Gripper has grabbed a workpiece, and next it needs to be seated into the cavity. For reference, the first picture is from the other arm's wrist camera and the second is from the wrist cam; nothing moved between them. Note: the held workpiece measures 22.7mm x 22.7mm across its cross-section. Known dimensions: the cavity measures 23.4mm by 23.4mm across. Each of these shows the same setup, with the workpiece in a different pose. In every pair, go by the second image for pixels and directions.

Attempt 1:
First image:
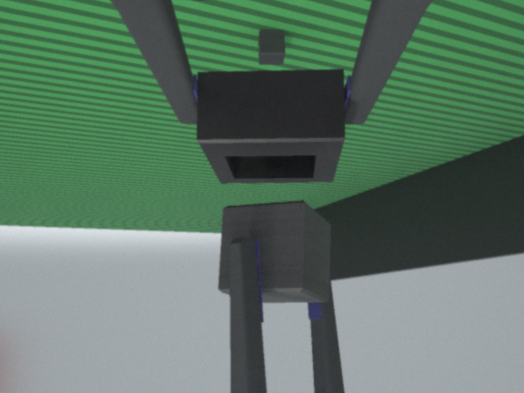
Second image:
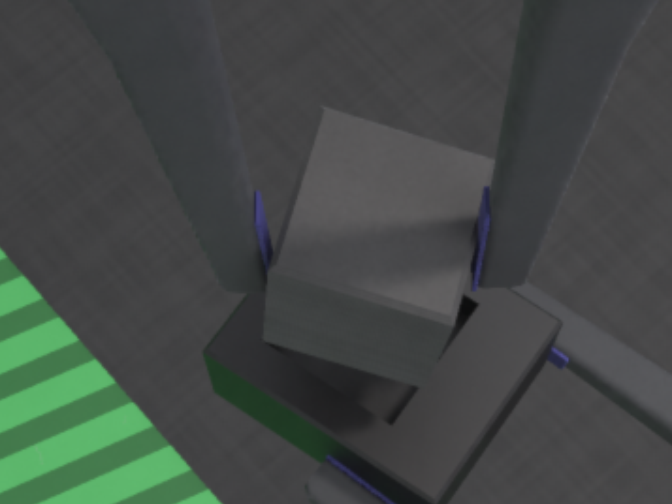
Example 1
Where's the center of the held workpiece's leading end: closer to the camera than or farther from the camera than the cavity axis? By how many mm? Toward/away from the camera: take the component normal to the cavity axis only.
Closer, 1.5 mm

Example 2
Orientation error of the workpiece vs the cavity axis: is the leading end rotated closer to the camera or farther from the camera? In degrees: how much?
Farther, 1°

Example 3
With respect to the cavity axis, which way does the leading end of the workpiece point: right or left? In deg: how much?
Left, 5°

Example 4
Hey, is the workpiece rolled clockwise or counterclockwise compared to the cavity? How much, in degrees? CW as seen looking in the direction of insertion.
Counterclockwise, 20°
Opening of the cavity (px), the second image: [370, 321]
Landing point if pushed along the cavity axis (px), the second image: [363, 331]
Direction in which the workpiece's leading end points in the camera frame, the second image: [-0.12, 0.21, 0.97]

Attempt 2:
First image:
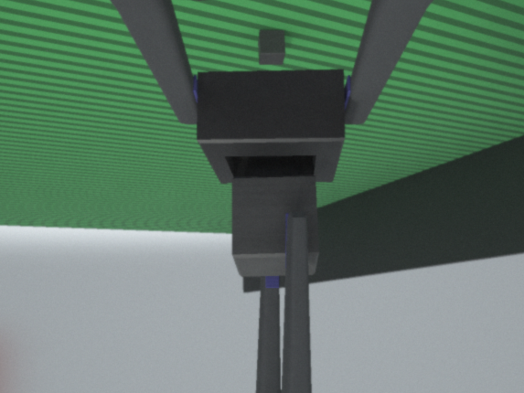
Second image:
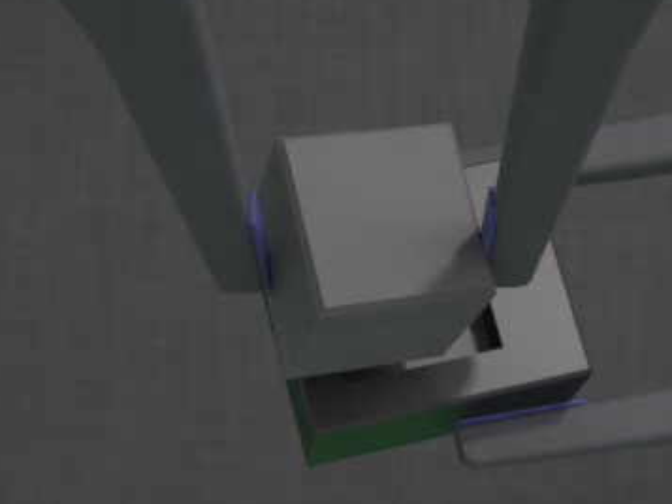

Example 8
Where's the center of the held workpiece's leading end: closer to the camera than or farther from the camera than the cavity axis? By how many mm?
Closer, 4.4 mm

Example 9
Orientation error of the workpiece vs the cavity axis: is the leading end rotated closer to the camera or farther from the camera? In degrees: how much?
Closer, 3°

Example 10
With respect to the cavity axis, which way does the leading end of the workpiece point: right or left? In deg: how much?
Left, 9°

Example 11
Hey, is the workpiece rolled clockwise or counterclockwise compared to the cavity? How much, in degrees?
Clockwise, 1°
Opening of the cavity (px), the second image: [403, 288]
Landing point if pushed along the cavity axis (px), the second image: [343, 303]
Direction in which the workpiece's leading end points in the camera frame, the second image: [-0.25, 0.19, 0.95]

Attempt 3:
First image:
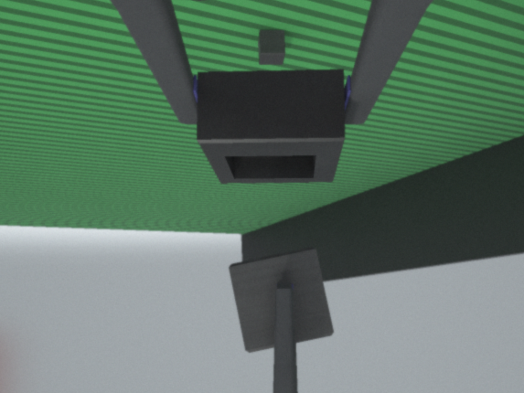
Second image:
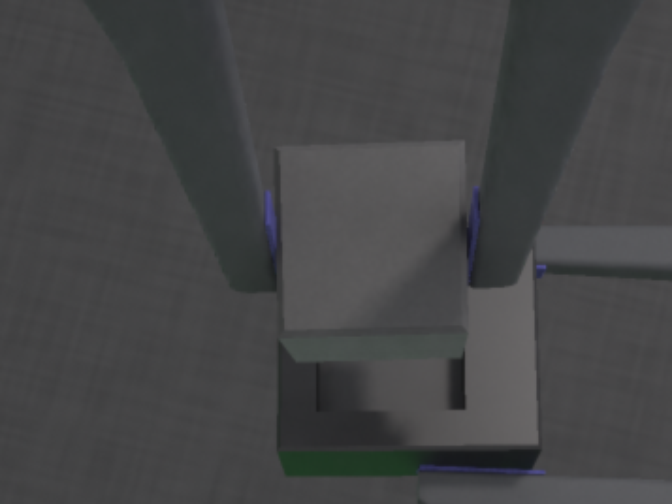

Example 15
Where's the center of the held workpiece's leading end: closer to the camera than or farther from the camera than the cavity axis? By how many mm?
Closer, 0.3 mm

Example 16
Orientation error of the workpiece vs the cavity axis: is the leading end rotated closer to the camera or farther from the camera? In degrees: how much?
Farther, 12°

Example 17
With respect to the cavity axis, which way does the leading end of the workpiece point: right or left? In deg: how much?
Right, 2°

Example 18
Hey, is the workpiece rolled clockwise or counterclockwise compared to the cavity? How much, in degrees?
Counterclockwise, 1°
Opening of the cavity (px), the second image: [390, 339]
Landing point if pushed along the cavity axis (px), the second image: [378, 341]
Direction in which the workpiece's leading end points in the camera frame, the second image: [0.03, -0.03, 1.00]

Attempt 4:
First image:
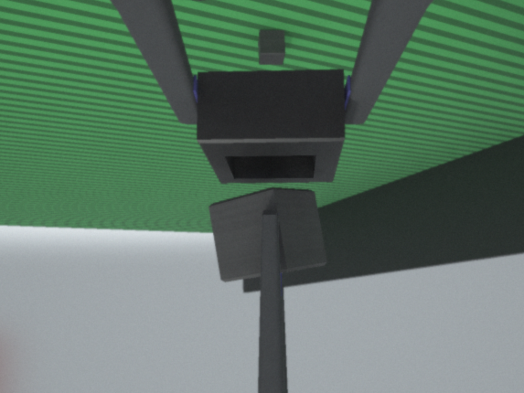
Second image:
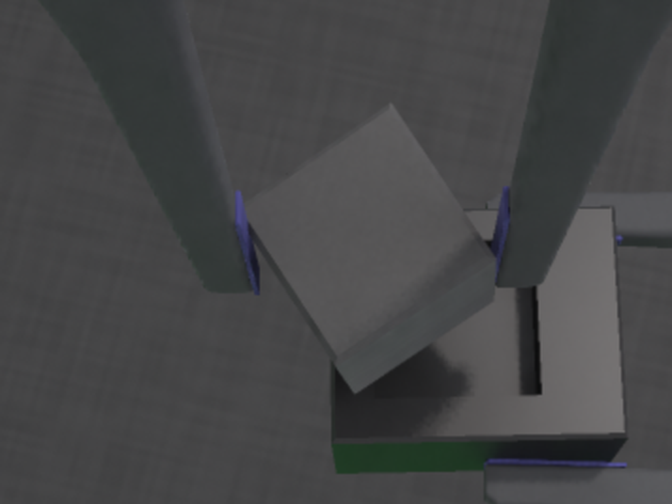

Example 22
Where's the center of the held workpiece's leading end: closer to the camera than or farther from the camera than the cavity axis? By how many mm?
Farther, 2.4 mm

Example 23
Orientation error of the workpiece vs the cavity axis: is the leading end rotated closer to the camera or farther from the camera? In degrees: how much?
Farther, 10°

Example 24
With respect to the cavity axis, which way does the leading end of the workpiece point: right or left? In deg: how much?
Right, 4°

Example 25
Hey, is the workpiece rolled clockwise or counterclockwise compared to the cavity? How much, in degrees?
Counterclockwise, 32°
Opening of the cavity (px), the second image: [456, 317]
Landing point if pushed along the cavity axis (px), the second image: [379, 296]
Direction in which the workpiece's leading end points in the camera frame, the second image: [0.09, 0.02, 1.00]
